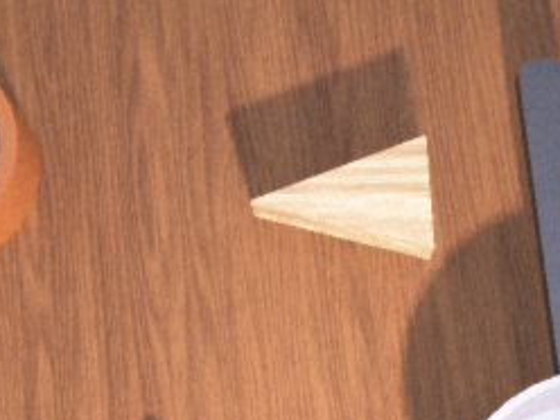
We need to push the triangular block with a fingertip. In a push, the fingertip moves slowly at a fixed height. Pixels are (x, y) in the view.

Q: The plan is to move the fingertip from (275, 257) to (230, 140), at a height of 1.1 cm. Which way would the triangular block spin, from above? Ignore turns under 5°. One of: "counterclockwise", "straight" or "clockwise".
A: clockwise

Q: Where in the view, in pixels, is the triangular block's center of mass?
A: (369, 201)
